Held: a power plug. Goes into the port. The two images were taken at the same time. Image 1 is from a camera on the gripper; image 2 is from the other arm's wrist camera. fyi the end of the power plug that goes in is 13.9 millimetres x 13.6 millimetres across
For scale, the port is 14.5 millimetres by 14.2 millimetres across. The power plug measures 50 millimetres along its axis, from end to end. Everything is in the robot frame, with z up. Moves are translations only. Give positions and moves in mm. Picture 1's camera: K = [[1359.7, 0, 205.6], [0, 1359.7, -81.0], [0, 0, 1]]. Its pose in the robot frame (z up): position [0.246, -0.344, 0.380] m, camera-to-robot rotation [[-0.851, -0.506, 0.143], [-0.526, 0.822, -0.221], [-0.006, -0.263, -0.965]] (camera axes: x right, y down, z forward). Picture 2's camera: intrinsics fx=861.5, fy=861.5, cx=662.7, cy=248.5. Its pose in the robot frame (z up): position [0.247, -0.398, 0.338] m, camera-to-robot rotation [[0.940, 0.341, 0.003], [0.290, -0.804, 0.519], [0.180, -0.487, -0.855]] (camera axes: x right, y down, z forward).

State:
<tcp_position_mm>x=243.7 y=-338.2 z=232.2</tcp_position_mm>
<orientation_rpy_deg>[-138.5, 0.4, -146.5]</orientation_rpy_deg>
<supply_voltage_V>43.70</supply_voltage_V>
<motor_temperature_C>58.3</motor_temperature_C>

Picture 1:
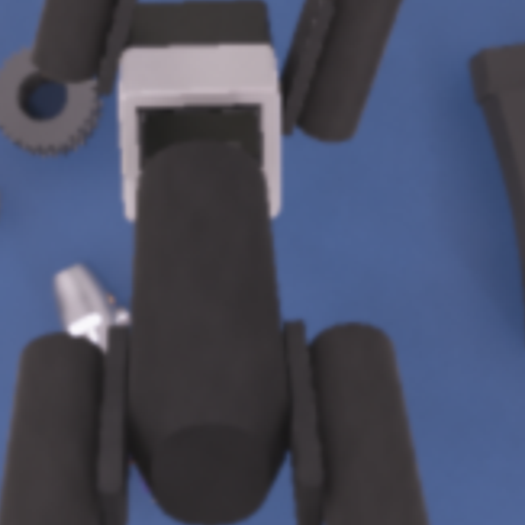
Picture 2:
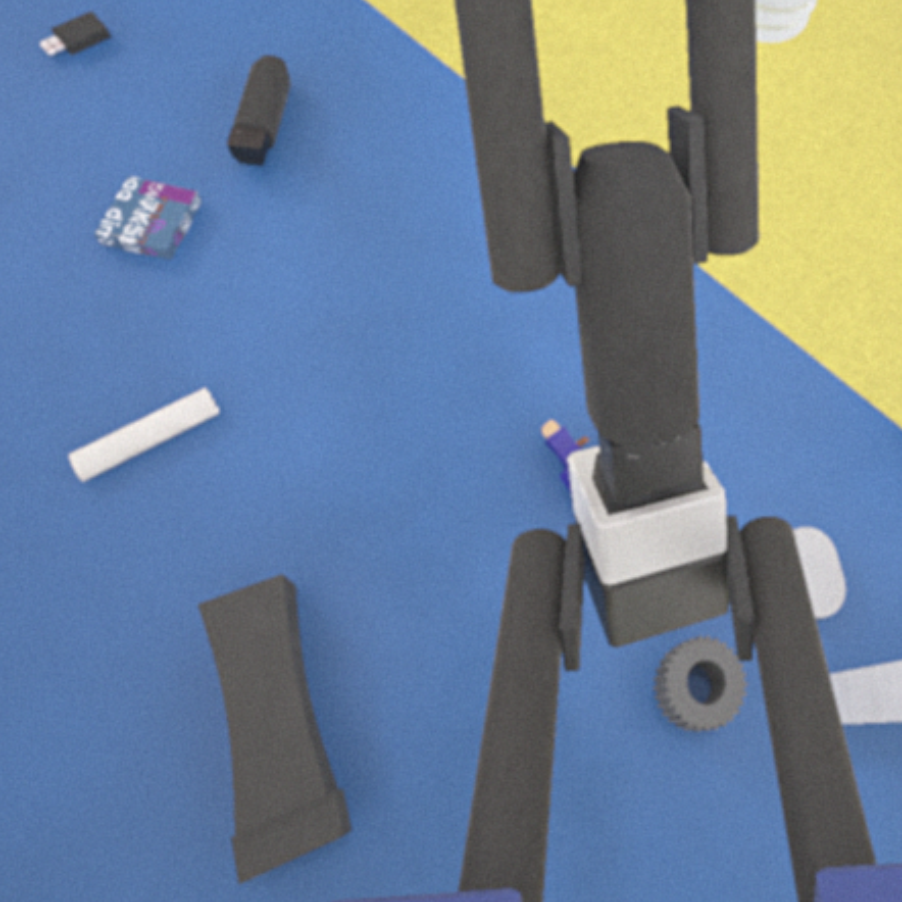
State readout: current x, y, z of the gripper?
x=243.7 y=-338.2 z=232.2
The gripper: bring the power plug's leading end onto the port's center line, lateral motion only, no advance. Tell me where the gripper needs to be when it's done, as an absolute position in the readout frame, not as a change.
x=242.9 y=-336.9 z=230.8
